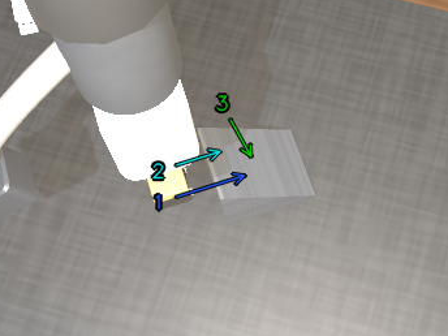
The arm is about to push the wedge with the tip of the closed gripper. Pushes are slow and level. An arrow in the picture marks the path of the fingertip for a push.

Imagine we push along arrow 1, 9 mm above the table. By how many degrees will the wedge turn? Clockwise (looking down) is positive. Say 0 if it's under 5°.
0
